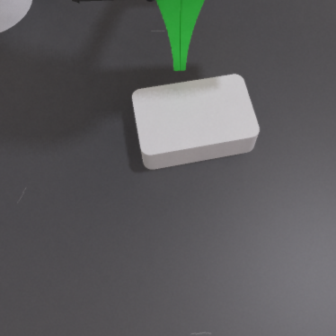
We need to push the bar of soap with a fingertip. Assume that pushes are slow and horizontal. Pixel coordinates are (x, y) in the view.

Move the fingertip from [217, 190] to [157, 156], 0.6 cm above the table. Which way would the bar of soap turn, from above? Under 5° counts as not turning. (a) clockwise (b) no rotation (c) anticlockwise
a
